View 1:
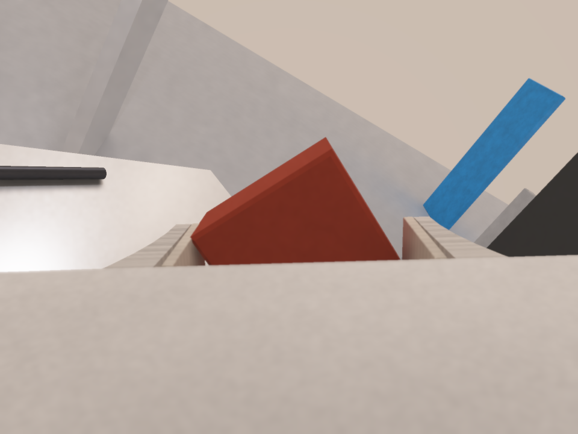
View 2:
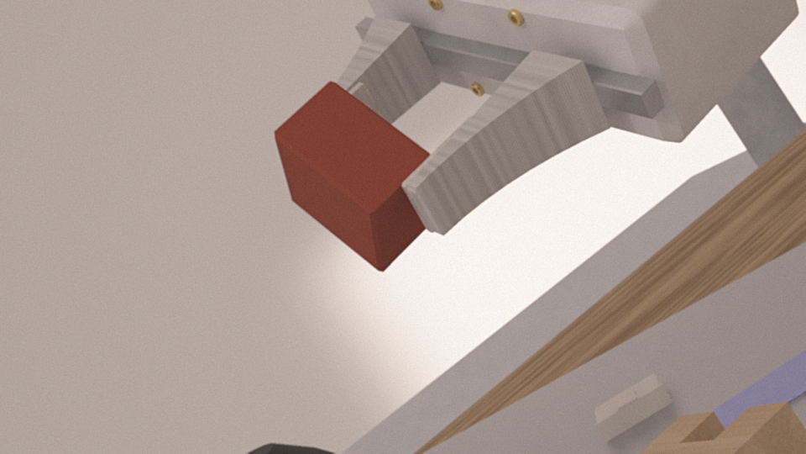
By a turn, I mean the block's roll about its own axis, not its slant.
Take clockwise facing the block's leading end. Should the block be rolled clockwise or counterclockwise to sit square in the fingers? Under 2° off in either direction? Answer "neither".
counterclockwise

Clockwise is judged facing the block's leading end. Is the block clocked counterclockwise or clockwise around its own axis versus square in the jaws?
clockwise

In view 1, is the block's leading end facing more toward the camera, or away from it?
away

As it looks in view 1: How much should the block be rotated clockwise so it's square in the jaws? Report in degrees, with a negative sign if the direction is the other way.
30
